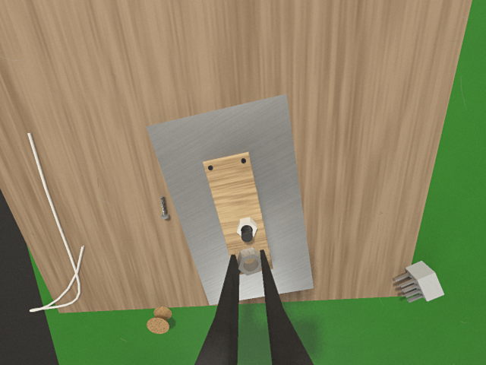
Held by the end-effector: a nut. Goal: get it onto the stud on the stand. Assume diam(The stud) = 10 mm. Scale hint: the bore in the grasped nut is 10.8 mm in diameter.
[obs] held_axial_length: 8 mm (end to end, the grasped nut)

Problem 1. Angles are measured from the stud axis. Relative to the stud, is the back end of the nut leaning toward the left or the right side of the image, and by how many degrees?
Toward the right side, 10 degrees
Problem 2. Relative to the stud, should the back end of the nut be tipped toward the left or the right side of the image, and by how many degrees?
Toward the left side, 10 degrees
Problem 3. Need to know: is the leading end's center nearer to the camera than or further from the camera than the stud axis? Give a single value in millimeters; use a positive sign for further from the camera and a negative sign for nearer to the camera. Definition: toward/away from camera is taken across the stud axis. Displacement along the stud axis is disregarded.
0.6
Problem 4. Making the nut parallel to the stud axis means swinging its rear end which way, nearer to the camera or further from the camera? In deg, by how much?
2° further
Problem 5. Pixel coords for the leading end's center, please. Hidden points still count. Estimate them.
(248, 257)
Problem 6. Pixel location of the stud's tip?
(246, 237)
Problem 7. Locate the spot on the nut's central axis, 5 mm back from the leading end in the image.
(249, 261)
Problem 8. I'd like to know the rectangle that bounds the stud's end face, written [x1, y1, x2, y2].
[241, 232, 252, 242]
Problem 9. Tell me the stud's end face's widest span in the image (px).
11
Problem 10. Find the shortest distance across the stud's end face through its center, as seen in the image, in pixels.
10
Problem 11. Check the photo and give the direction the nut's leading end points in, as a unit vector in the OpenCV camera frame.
[-0.17, -0.30, 0.94]
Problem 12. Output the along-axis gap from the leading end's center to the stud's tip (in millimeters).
24.5
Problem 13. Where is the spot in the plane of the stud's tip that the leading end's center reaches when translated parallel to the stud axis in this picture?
(248, 238)
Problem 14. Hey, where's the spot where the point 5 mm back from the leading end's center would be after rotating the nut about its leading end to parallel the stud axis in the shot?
(248, 262)
